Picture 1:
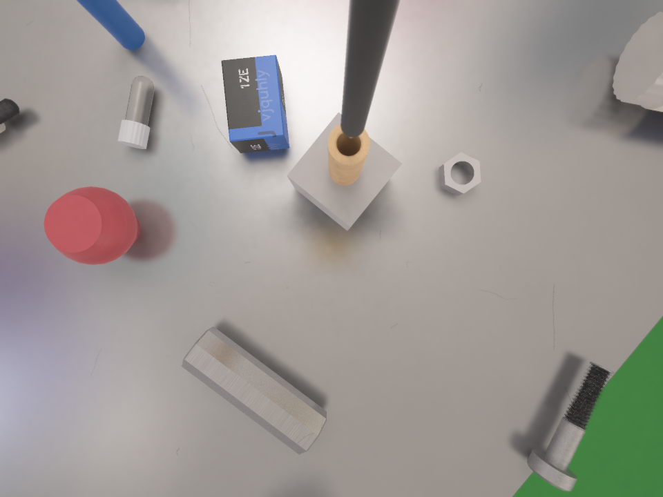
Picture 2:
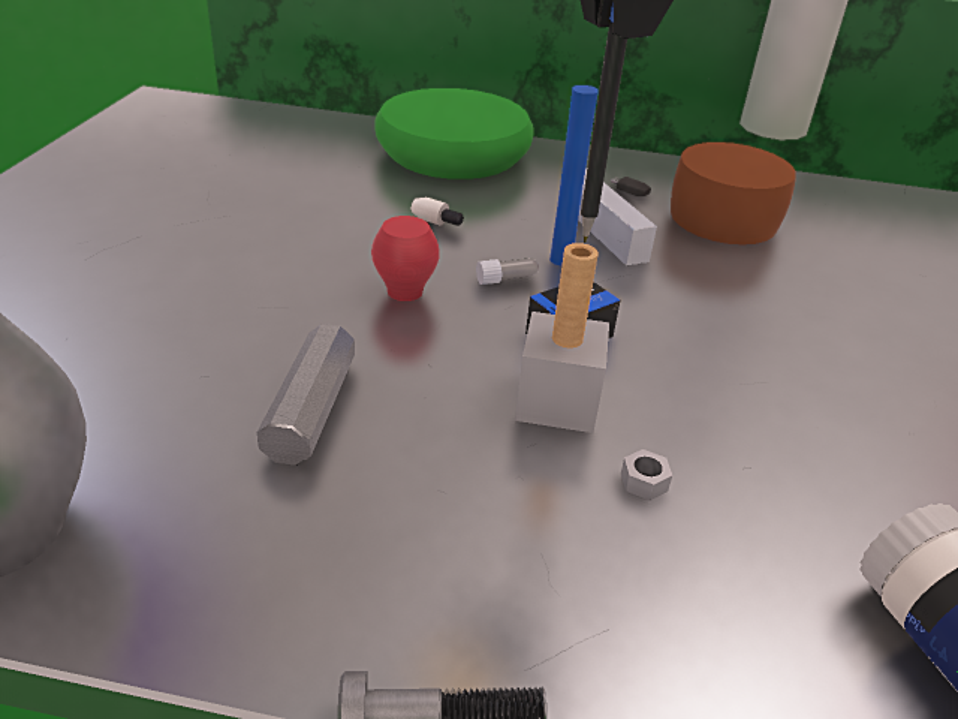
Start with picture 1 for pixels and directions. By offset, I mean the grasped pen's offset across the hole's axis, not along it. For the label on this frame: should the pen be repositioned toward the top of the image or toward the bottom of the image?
Bottom
